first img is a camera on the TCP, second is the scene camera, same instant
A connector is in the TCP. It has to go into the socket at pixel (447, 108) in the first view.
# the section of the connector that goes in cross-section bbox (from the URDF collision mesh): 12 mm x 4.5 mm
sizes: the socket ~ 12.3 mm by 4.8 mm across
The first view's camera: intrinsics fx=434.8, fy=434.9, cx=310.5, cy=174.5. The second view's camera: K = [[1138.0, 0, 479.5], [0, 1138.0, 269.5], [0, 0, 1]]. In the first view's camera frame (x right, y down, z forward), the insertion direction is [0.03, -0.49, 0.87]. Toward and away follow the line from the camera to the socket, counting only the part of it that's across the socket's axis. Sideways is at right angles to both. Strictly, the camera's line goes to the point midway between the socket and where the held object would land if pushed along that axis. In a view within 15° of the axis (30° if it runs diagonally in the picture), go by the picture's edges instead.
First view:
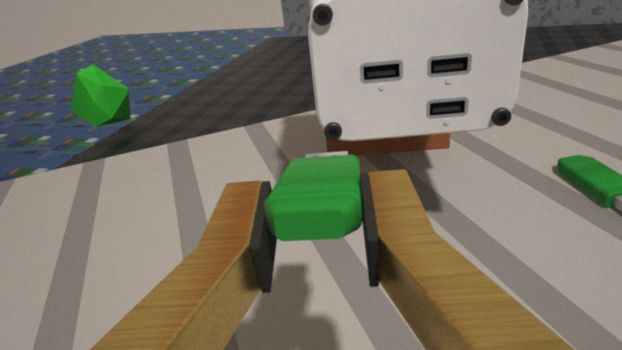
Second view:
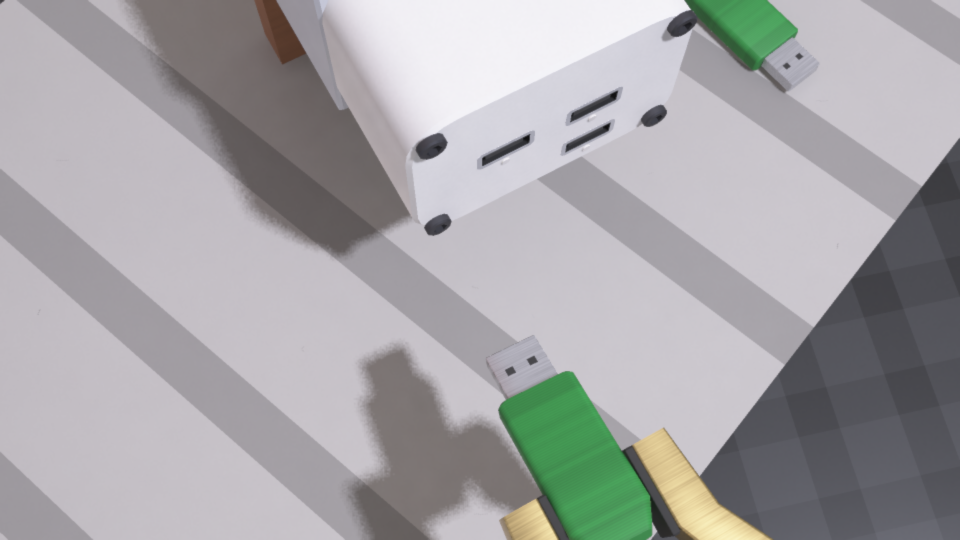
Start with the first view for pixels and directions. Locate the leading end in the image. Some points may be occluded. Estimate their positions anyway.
(327, 160)

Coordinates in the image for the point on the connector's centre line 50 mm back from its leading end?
(309, 225)

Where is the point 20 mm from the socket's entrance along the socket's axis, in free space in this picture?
(462, 130)

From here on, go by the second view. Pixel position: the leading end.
(510, 350)

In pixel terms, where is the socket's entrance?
(587, 137)

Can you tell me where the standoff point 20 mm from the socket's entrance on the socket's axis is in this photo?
(631, 204)

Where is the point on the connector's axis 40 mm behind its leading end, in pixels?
(599, 503)

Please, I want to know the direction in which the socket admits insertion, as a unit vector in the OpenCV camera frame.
[-0.48, -0.82, 0.31]

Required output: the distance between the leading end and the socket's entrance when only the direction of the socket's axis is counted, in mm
38 mm

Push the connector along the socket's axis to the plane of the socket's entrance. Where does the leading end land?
(429, 212)

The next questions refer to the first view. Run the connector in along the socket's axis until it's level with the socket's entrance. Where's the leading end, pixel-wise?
(327, 111)

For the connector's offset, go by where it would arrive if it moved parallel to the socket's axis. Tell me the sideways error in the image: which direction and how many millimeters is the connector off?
Left, 40 mm

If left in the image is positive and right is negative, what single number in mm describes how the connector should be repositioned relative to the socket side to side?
-40 mm

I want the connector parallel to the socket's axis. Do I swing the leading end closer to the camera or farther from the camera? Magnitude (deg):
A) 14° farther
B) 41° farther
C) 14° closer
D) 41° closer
C

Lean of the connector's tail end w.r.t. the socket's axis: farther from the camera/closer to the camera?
Closer

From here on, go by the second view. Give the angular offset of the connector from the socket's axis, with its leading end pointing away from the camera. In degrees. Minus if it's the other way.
15

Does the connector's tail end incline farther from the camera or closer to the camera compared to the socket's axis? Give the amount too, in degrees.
Closer, 15°

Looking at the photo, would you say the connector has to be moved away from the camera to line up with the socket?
Yes

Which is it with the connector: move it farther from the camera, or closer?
Move it farther from the camera, 13 mm.
